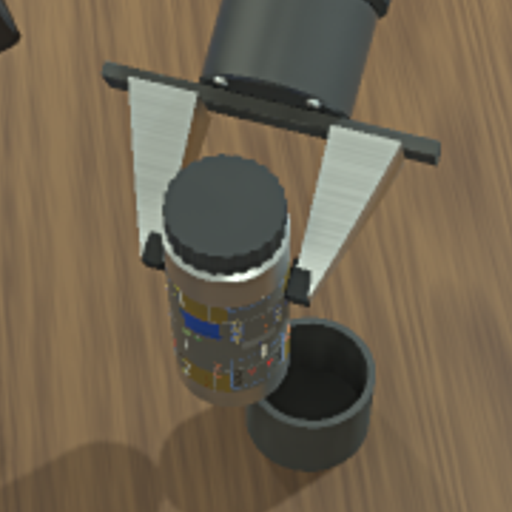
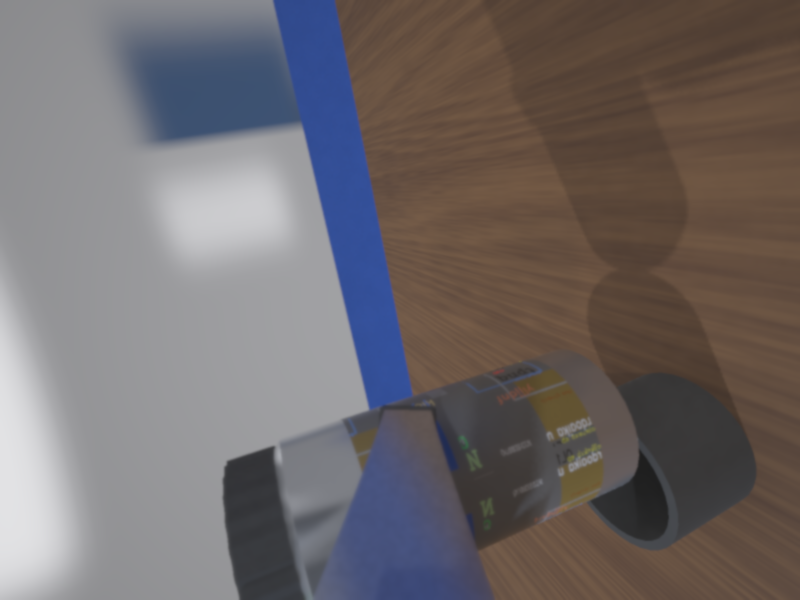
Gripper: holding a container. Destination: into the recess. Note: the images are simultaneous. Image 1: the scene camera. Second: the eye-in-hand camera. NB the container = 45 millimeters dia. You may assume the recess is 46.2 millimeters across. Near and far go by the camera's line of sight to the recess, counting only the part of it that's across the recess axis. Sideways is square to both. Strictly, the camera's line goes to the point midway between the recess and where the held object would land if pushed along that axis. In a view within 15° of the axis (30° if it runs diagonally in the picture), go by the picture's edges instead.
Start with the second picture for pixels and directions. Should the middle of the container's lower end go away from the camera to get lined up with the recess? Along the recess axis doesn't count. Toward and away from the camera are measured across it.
Yes

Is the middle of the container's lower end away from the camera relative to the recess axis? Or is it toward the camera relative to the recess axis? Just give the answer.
Toward

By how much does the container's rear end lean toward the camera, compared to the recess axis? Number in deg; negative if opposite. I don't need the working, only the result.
0

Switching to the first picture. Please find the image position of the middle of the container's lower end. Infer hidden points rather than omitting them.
[232, 359]

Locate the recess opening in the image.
[311, 371]

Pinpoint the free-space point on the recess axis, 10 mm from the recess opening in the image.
[312, 358]

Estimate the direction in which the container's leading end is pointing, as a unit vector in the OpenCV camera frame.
[-0.05, 0.49, 0.87]

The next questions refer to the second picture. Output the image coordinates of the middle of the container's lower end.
[585, 414]

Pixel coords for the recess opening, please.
[609, 474]

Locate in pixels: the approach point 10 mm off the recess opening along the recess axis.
[588, 485]

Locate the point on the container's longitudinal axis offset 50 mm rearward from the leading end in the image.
[448, 466]

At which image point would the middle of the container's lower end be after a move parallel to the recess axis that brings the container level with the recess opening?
[612, 401]

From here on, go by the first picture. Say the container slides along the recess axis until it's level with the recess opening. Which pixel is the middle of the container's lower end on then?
[232, 374]

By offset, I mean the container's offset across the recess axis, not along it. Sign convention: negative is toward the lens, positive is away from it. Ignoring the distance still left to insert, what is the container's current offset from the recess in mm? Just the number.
-3
